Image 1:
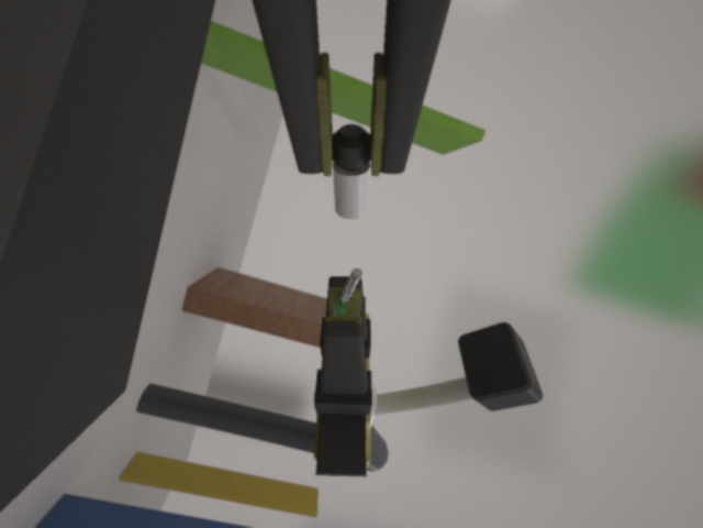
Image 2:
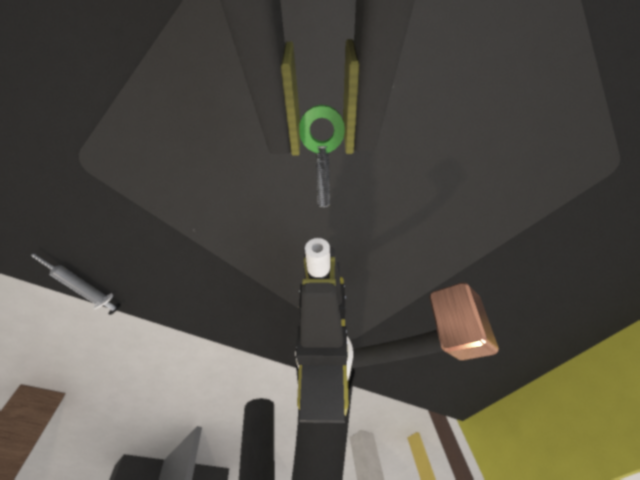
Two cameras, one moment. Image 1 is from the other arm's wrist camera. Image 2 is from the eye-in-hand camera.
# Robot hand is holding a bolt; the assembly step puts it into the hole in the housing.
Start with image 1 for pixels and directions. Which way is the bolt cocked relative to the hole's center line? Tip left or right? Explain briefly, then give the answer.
Tip at [357, 272]
20 mm back along its center line: [342, 301]
If it were straight, that would be at [356, 303]
The difference has a component of 14.4 px left
At about 2.51 px/mm, that's 14.4 / 2.51 = 5.7 mm
Its back end leans asin(5.7 / 20) = 17° that way, so its tip points right
=> Right

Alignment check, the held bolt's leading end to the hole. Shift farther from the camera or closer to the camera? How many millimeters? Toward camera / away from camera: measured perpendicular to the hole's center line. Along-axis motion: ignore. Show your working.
Image 1: tip at [357, 272], hole at [351, 208]
Image 2: tip at [323, 204], hole at [317, 247]
Let g be the gap along the axis, d the offset away from image 1's camera, and s the offset to the right in image 1
s ≈ 2.2 mm
In image 1 it looks 22.1 mm out along the axis: 0.76 g - 0.65 d + 0.01 s = 22.1
In image 2 it looks 2.9 mm across the axis (right is positive): -1.0 d - 0.05 s = 2.9
Solving: g = 26.5 mm, d = -3.0 mm
=> Farther, 3.0 mm

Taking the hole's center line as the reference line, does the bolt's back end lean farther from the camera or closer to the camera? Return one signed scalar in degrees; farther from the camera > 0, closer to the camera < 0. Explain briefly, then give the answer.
Tip at [357, 272]
20 mm back along its center line: [342, 301]
If it were straight, that would be at [356, 303]
The difference has a component of 0.0 px closer to the camera
At about 2.13 px/mm, that's 0.0 / 2.13 = 0.0 mm
Its back end leans asin(0.0 / 20) = 0° that way
=> 0
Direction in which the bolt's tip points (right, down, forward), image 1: [0.29, -0.61, -0.74]
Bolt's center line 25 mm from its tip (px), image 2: [321, 123]
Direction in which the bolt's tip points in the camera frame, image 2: [0.03, 0.82, 0.58]
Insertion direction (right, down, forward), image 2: [0.03, 0.62, 0.79]
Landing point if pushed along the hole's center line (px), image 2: [325, 252]
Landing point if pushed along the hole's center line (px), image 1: [359, 215]
